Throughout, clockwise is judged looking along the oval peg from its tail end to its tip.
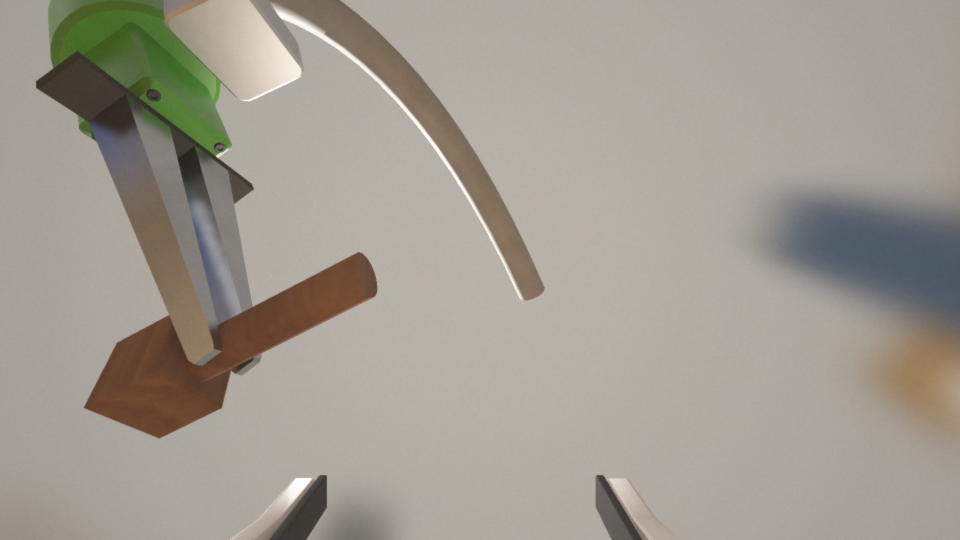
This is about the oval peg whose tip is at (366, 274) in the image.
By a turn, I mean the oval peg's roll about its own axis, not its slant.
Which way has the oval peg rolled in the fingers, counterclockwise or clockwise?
Counterclockwise
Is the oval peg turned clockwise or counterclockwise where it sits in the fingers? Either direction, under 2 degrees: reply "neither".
Counterclockwise
